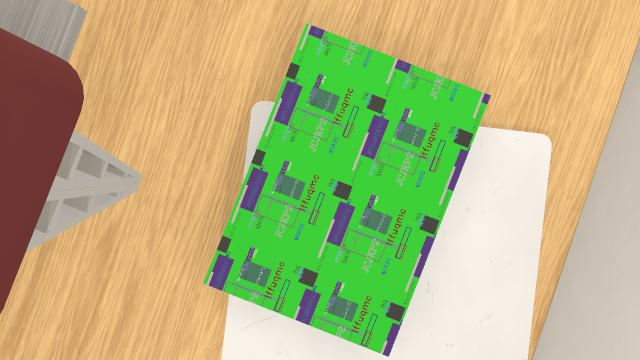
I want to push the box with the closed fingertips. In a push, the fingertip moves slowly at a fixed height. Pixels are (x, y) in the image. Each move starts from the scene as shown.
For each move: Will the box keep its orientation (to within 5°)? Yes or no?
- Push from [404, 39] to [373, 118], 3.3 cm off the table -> Yes
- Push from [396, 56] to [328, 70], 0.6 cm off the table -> No
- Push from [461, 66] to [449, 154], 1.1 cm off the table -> No
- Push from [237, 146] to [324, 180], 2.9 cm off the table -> Yes
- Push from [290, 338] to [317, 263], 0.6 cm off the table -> Yes
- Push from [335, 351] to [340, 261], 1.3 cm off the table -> Yes
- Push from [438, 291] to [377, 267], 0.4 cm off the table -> No
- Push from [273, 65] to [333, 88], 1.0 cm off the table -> No
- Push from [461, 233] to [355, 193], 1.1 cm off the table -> Yes
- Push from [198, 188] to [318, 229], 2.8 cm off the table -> No
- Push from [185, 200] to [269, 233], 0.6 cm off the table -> No
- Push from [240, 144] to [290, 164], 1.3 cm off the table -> Yes
